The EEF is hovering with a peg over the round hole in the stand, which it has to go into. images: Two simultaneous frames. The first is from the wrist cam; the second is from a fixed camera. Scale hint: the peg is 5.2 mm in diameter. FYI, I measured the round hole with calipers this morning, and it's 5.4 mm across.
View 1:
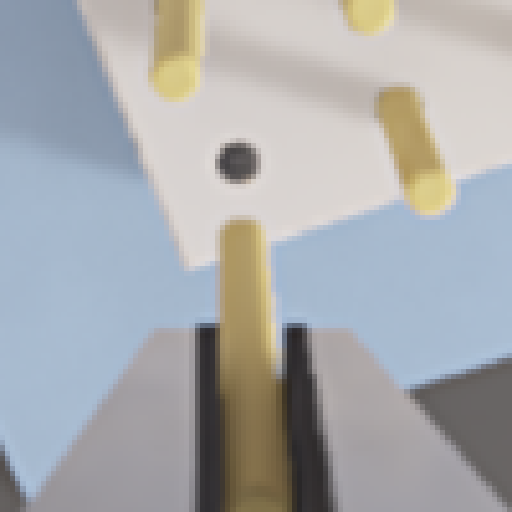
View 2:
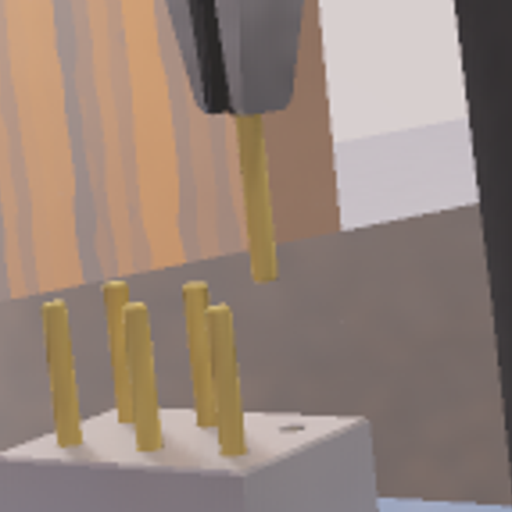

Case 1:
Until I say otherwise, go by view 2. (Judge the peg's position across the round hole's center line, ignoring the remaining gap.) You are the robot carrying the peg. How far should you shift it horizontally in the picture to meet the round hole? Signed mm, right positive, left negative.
+2.2 mm

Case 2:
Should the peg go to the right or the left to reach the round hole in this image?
The right

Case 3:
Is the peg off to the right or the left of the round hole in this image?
The left

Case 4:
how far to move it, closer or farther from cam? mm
farther, 1.7 mm

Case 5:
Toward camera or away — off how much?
1.7 mm toward the camera.
